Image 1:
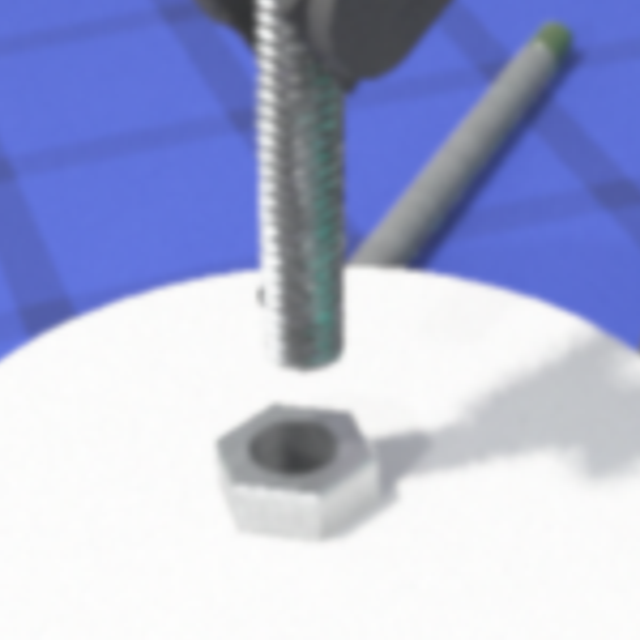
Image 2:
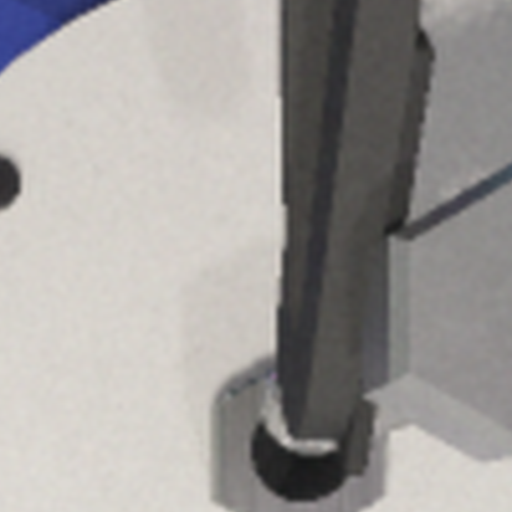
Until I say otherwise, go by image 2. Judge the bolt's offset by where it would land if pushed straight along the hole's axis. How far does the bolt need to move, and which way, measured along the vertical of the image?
4.0 mm toward the bottom

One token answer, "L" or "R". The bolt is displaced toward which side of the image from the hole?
L

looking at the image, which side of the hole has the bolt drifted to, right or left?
left

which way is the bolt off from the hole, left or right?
left

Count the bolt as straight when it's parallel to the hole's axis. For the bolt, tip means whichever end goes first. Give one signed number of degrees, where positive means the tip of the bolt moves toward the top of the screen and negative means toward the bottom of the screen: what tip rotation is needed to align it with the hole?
2
